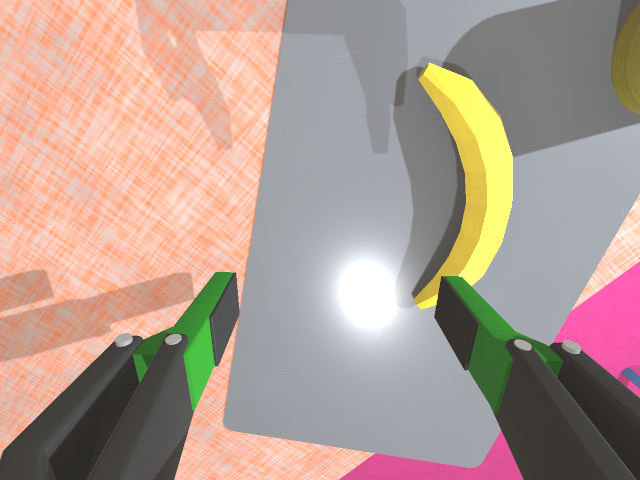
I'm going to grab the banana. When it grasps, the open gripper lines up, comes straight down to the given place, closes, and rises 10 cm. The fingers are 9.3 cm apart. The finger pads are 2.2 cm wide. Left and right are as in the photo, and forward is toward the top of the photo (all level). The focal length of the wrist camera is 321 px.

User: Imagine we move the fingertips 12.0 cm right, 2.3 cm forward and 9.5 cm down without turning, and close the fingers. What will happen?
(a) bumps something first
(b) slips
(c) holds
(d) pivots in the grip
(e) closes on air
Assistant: c

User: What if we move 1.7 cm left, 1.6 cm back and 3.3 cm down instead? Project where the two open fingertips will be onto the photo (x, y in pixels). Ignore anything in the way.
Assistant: [224, 287] and [385, 290]

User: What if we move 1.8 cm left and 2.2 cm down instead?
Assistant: [213, 272] and [389, 275]

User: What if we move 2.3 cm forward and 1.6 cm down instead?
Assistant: [242, 234] and [433, 238]

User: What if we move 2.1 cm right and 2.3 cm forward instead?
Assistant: [280, 248] and [491, 252]
